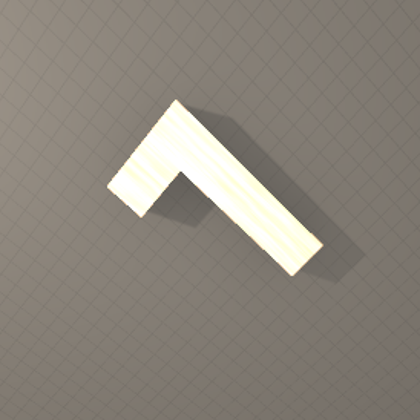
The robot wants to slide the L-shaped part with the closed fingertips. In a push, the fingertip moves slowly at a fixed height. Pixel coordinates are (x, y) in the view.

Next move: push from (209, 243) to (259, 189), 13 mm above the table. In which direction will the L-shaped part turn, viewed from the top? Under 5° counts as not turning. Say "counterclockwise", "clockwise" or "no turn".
counterclockwise
